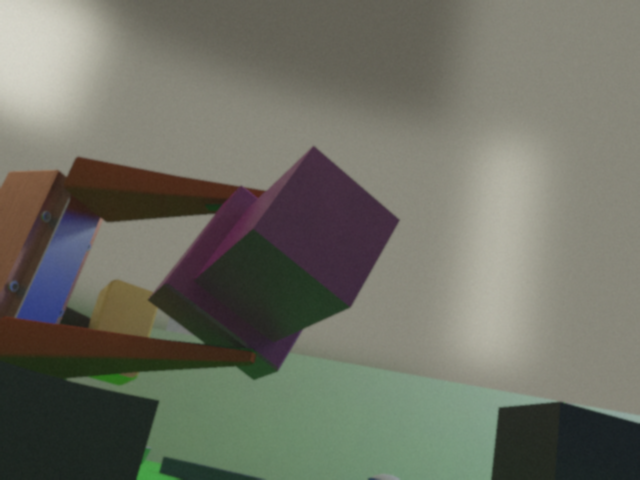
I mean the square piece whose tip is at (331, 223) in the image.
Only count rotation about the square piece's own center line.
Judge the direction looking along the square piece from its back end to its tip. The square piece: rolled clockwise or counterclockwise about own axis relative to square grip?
Counterclockwise
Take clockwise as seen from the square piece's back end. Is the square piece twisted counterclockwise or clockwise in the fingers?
Counterclockwise
